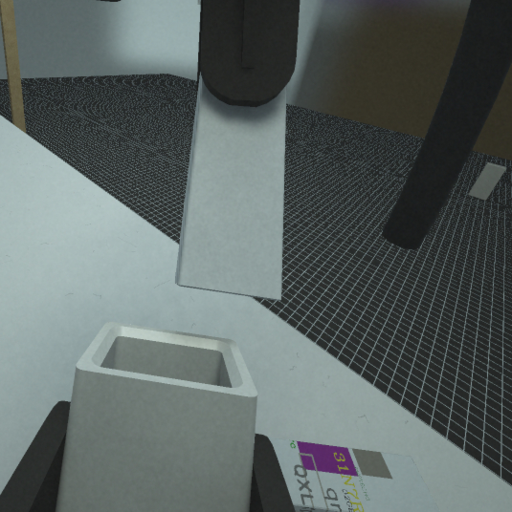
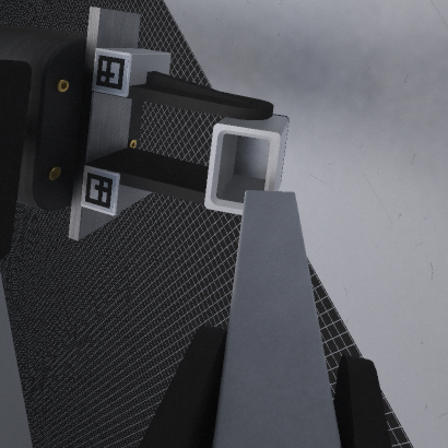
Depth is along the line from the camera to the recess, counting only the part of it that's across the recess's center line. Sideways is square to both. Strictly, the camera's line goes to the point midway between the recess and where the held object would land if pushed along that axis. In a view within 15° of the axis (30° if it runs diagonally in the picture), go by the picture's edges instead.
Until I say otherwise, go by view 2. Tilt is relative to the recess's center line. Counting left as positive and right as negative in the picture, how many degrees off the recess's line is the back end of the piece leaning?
-10°

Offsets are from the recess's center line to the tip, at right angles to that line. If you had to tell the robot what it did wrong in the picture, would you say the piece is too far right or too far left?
I'd say it's too far right.

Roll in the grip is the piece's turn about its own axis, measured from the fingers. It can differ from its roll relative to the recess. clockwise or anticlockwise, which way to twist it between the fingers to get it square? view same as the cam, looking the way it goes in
clockwise

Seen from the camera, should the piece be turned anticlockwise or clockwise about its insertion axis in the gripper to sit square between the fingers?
Clockwise

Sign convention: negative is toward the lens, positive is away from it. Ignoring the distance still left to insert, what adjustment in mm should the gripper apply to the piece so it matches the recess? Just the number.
-7

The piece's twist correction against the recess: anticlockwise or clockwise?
The twist correction is clockwise.
